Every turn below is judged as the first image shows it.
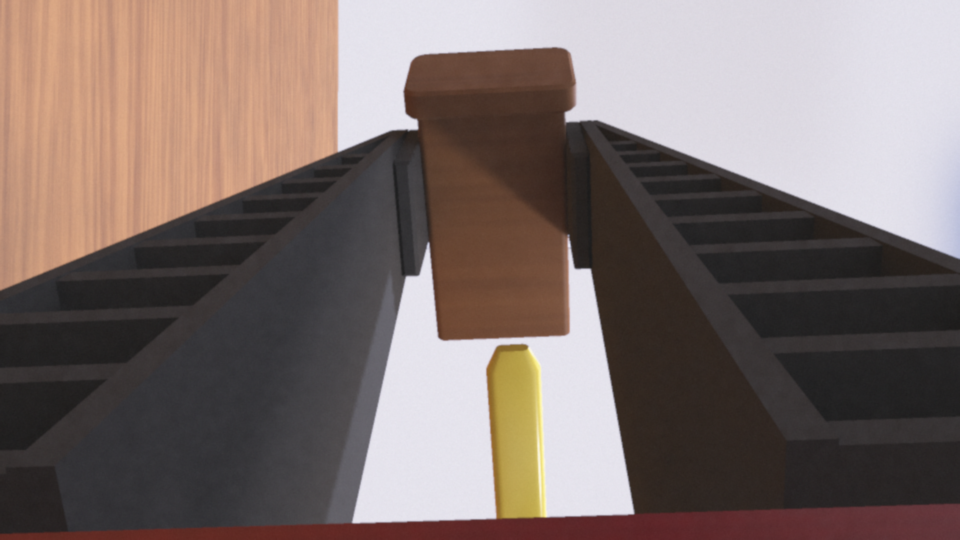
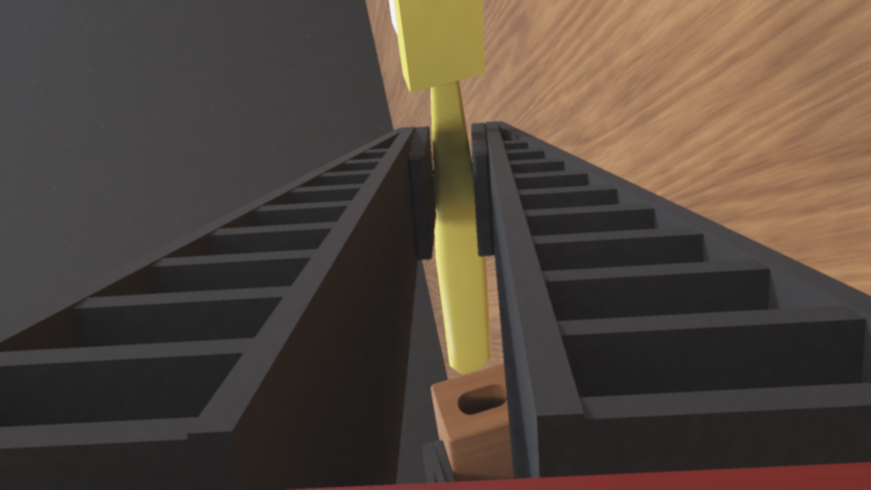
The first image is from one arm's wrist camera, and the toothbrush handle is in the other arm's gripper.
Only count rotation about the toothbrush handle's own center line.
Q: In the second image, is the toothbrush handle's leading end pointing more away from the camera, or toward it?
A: away

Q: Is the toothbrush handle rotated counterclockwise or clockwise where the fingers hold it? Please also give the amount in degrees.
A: clockwise, 15.1°

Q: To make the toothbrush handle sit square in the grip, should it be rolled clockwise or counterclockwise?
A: counterclockwise
